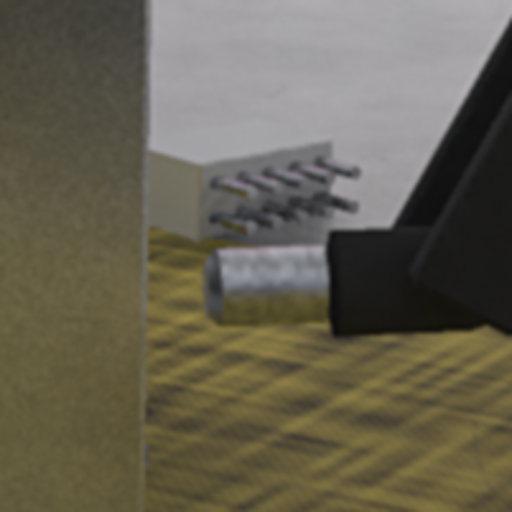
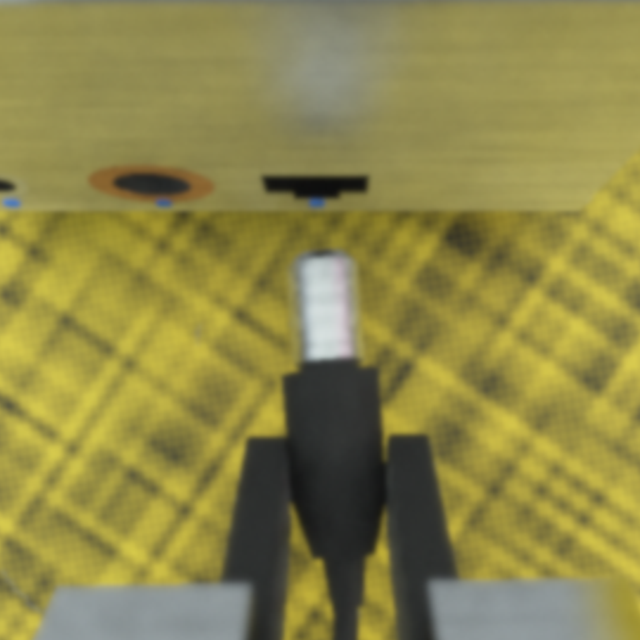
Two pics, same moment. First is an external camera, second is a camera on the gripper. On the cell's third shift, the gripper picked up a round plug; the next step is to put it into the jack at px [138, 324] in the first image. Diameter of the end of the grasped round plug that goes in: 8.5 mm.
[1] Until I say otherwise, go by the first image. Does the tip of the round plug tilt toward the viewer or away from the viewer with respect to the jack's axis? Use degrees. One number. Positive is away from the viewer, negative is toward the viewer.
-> -4
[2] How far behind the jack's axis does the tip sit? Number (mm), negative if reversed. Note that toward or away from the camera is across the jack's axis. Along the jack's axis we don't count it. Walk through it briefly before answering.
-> The first image: tip at x=206, y=289, jack at x=138, y=324
The second image: tip at x=321, y=255, jack at x=152, y=184
Let g be the gap along the axis, d the offset away from the first image's camera, and s the offset downward in the first image
s ≈ -3.8 mm
In the first image it looks 7.3 mm out along the axis: 1.0 g - 0.03 d = 7.3
In the second image it looks 19.8 mm across the axis (right is positive): 1.0 d - 0.08 s = 19.8
Solving: g = 7.9 mm, d = 19.5 mm
Final answer: 19.5
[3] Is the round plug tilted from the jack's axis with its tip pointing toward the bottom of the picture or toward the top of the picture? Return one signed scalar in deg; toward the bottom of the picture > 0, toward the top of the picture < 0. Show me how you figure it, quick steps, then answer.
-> Tip at x=206, y=289
20 mm back along its center line: x=387, y=281
If it were straight, that would be at x=389, y=290
The difference has a component of 9.0 px toward the top of the picture
At about 9.24 px/mm, that's 9.0 / 9.24 = 1.0 mm
Its back end leans asin(1.0 / 20) = 3° that way, so its tip points toward the bottom of the picture
Final answer: 3
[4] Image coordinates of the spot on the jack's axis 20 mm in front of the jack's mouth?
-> x=334, y=326
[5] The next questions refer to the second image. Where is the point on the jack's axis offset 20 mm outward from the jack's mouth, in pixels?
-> x=152, y=355
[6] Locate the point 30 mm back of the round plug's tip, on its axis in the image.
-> x=340, y=506
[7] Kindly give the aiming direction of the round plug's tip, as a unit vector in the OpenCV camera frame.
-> [-0.08, -1.00, -0.01]
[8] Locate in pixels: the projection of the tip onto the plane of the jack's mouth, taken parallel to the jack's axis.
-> x=321, y=189
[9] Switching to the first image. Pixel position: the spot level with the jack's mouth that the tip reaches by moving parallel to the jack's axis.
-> x=133, y=288
